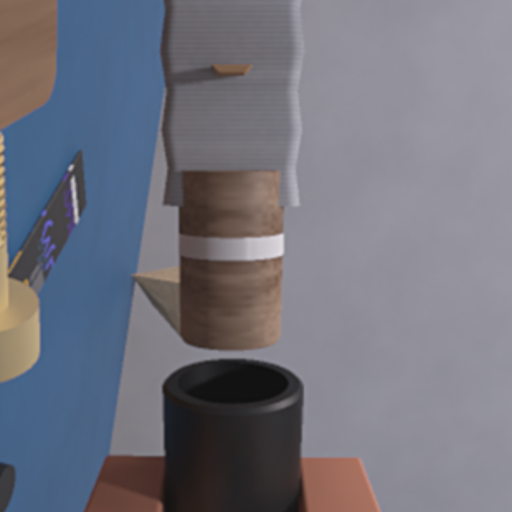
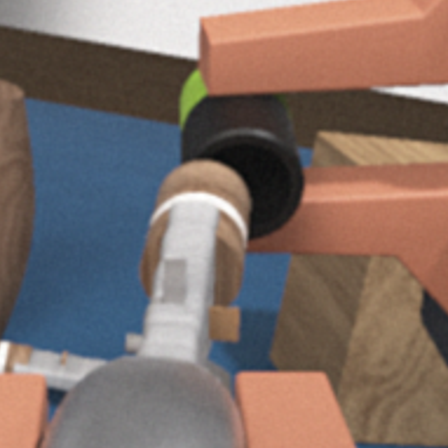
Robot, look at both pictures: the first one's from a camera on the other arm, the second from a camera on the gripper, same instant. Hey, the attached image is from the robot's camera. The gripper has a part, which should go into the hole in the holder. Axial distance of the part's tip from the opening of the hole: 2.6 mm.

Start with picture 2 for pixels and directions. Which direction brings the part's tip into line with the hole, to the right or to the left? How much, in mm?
right, 4.2 mm
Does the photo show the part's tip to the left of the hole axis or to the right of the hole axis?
left
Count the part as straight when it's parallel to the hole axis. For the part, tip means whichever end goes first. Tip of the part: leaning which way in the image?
Right
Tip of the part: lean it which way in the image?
Left
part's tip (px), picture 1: (230, 339)
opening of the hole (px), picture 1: (233, 381)
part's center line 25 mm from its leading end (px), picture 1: (231, 53)
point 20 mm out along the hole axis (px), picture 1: (234, 153)
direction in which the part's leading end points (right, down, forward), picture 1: [0.00, 0.95, 0.30]
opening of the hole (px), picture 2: (243, 188)
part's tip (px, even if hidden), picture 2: (203, 201)
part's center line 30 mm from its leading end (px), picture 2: (175, 362)
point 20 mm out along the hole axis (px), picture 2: (254, 282)
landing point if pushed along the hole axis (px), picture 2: (203, 190)
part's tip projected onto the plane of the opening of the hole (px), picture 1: (229, 365)
